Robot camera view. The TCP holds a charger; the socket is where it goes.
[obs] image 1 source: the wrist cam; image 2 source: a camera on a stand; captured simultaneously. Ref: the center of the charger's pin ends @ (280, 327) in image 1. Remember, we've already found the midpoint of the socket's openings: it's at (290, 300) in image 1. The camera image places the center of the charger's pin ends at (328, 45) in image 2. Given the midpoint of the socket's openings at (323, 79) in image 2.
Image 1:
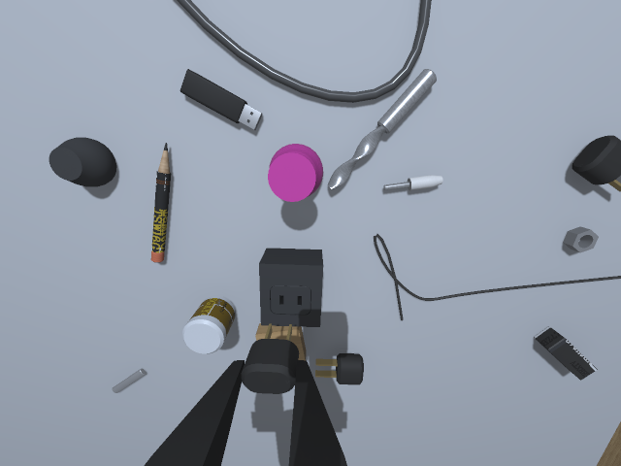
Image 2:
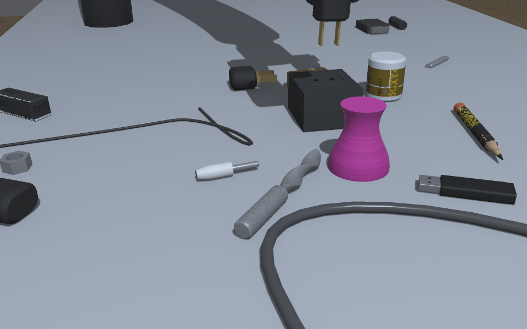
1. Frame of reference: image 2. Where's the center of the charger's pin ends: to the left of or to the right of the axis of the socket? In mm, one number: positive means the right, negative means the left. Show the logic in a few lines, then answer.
Tip at (328, 45), socket at (323, 79)
Gap along the axis ≈ 24.7 mm
Pushed straight in, it lands at (326, 77)
Its miss has a component of 3.5 px to the right
Scale that way ≈ 1.31 px/mm
Offset = 3.5 / 1.31 = 2.7 mm
Final answer: 2.7

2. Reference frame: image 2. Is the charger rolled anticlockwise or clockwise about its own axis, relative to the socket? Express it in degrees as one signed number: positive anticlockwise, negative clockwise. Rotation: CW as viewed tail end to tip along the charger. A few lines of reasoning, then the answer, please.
Across its tip, its midline runs from (319, 45) to (337, 44)
Matched to the socket, that would run from (319, 45) to (337, 45)
So it's rolled about 2° anticlockwise
Final answer: 2

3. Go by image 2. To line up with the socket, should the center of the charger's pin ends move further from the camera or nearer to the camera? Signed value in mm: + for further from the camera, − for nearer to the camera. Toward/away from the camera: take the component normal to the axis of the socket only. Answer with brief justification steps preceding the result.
Image 2: tip at (328, 45), socket at (323, 79)
Image 1: tip at (280, 327), socket at (290, 300)
Let g be the gap along the axis, d the offset away from image 2's camera, and s the offset to the right in image 2
s ≈ 2.7 mm
In image 2 it looks 25.2 mm out along the axis: 0.95 g + 0.31 d = 25.2
In image 1 it looks 17.3 mm out along the axis: 0.54 g + 0.83 d - 0.15 s = 17.3
Solving: g = 24.8 mm, d = 5.2 mm
Final answer: -5.2

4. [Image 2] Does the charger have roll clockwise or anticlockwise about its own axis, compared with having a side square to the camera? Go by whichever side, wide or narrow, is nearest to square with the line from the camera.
Anticlockwise

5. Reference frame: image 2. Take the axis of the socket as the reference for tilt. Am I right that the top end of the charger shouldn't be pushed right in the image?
Yes

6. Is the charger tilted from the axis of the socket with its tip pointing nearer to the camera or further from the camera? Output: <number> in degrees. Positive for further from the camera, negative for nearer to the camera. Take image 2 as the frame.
0
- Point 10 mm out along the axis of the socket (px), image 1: (289, 308)
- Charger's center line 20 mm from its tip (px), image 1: (275, 350)
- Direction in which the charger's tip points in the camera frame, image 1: [0.05, -0.30, 0.95]
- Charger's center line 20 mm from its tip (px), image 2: (330, 18)
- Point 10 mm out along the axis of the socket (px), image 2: (323, 66)
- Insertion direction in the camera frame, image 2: [0.01, 0.89, 0.46]
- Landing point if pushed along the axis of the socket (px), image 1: (284, 305)

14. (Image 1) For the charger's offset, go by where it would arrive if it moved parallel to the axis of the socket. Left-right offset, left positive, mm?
3.5 mm

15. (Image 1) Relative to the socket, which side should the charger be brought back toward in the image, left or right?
Right
